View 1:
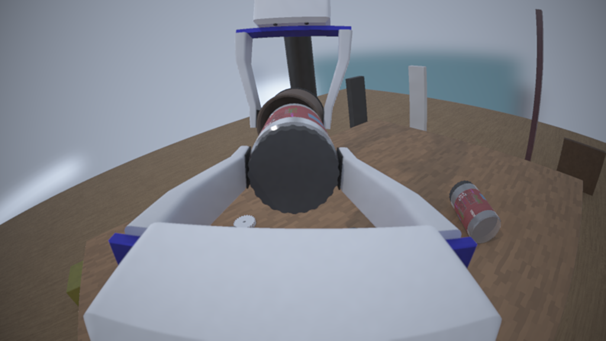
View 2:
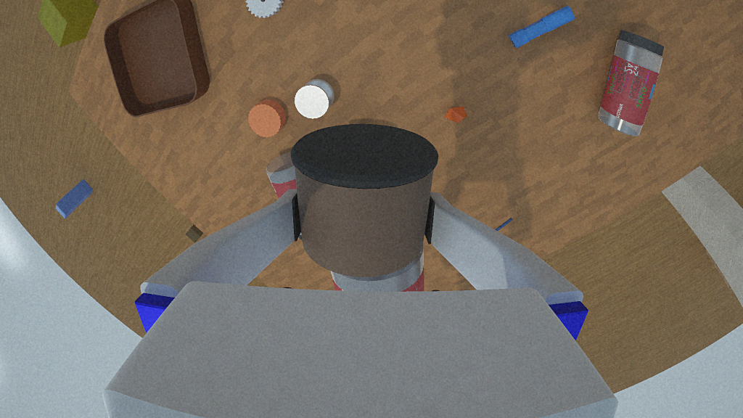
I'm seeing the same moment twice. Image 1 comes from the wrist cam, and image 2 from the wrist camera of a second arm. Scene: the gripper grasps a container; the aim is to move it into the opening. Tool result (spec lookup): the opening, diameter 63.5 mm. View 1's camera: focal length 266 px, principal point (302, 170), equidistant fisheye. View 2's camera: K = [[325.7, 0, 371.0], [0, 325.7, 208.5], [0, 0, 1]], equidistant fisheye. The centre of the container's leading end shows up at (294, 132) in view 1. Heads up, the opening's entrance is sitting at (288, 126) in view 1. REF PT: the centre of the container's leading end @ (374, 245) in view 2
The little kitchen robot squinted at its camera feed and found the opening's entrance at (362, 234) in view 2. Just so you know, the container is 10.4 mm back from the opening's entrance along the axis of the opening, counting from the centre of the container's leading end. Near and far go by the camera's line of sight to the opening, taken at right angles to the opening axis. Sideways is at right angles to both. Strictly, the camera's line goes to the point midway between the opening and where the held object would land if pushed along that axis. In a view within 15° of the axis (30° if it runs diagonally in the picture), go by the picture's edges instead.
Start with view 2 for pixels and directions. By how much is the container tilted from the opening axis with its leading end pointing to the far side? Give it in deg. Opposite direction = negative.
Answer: 2
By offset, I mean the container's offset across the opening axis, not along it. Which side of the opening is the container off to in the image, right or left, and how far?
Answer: Right, 7 mm
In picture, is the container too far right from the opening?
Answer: Yes
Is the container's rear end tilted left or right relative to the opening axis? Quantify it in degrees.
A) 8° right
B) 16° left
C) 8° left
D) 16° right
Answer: A
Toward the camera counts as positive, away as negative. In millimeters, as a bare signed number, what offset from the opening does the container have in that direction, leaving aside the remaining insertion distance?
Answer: -4
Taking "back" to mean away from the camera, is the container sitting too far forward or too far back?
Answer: too far back
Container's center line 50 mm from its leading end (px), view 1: (293, 145)
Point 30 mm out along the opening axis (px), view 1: (283, 133)
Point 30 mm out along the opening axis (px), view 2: (362, 272)
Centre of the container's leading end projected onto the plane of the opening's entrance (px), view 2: (375, 231)
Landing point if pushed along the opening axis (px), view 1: (295, 129)
